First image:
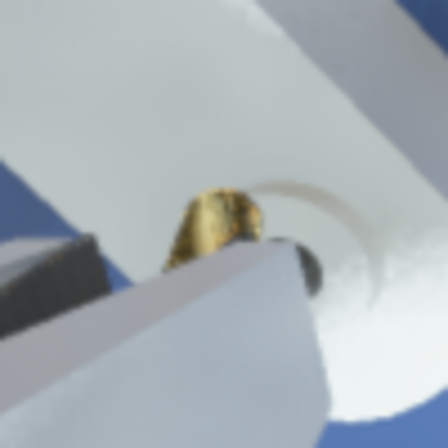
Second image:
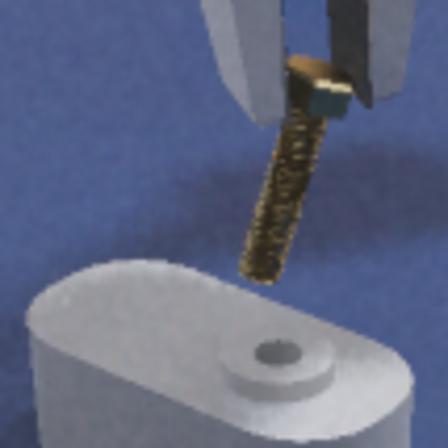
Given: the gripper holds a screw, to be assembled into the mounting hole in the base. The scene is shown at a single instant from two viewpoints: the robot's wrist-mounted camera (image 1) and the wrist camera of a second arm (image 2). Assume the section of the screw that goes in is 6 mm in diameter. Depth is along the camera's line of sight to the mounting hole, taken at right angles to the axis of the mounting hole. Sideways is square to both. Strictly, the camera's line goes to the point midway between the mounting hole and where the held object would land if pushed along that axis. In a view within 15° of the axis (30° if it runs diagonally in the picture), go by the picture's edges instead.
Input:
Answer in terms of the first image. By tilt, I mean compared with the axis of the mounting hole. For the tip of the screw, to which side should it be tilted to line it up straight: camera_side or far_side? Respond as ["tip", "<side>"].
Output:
["tip", "camera_side"]
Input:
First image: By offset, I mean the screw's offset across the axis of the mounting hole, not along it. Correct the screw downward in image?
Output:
Yes
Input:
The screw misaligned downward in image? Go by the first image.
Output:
No
